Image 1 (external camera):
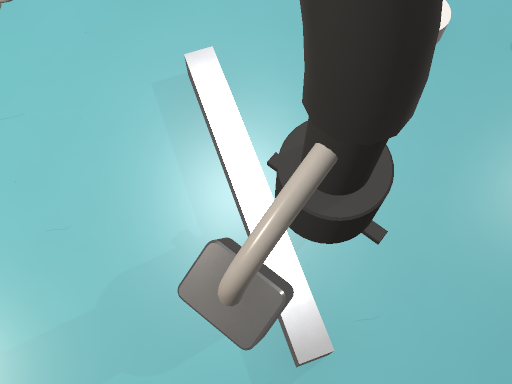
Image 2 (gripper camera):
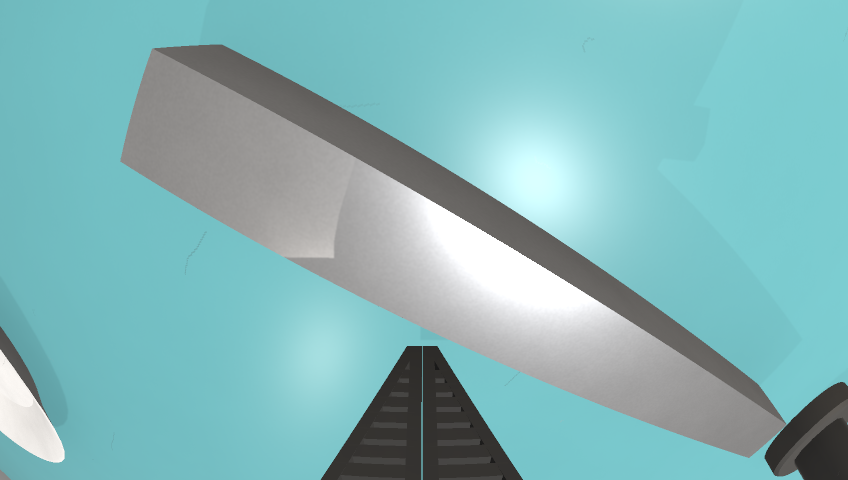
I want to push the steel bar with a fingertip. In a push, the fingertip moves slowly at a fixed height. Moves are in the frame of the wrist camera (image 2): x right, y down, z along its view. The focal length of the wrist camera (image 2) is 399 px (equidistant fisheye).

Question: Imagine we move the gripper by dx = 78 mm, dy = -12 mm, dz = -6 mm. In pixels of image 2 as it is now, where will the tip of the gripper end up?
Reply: (658, 320)

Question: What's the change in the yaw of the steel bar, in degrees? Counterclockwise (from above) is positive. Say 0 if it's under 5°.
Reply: 0

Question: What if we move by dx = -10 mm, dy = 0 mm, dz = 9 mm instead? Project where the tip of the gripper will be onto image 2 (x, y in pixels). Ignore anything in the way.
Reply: (391, 356)
